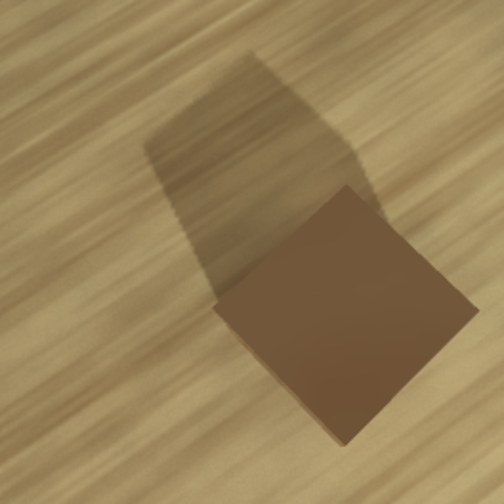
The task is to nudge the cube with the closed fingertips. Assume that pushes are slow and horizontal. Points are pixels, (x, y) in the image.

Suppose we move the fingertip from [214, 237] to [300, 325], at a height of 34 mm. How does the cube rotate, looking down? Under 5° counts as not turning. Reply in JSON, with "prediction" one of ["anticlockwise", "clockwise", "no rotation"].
{"prediction": "anticlockwise"}
